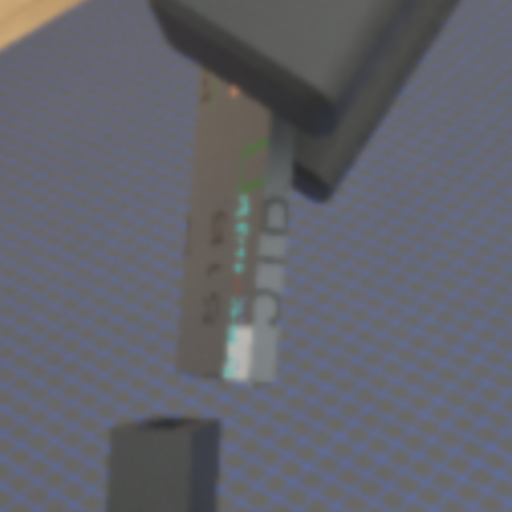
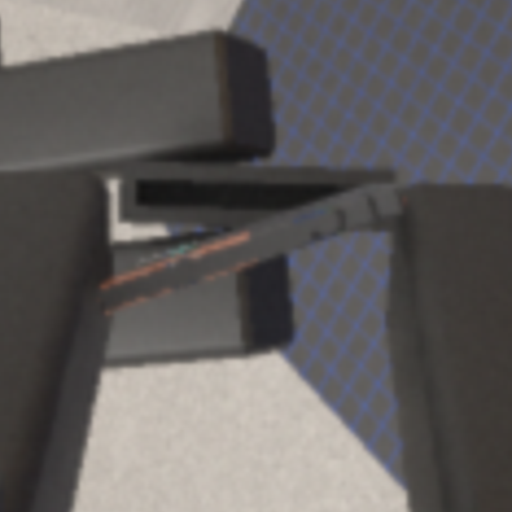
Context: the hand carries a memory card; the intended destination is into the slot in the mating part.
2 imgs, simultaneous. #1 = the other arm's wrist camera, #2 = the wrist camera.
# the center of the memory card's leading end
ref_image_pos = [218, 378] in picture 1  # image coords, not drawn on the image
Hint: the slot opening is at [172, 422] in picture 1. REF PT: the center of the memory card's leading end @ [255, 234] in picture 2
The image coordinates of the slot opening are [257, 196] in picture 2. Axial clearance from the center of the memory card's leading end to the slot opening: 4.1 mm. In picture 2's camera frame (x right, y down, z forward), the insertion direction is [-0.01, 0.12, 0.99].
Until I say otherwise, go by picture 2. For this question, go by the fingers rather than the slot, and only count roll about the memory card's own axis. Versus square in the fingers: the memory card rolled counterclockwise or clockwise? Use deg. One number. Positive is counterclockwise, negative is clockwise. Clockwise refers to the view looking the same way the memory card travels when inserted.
20

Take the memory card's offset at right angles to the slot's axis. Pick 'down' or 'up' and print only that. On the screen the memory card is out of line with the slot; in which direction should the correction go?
up

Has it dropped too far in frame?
Yes

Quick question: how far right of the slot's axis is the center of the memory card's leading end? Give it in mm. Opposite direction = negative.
0

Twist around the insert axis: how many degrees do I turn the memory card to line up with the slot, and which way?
20°, clockwise

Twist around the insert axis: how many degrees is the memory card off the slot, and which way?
20°, counterclockwise

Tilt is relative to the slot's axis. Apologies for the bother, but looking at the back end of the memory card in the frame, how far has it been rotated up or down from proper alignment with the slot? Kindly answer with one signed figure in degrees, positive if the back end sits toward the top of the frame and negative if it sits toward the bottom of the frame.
-2°

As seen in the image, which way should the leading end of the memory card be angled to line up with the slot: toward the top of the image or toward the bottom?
bottom

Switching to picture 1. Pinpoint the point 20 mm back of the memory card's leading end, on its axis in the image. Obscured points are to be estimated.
[238, 147]

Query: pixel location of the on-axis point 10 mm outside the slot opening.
[178, 308]

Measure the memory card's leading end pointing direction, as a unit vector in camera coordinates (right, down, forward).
[-0.08, 1.00, 0.04]

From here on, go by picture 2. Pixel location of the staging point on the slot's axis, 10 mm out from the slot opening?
[257, 193]

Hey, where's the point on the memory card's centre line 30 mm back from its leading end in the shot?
[252, 248]

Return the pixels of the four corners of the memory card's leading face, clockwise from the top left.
[135, 263], [366, 184], [373, 205], [142, 283]

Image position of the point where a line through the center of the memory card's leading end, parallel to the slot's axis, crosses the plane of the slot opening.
[255, 234]

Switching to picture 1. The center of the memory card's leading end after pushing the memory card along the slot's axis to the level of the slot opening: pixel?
[216, 425]
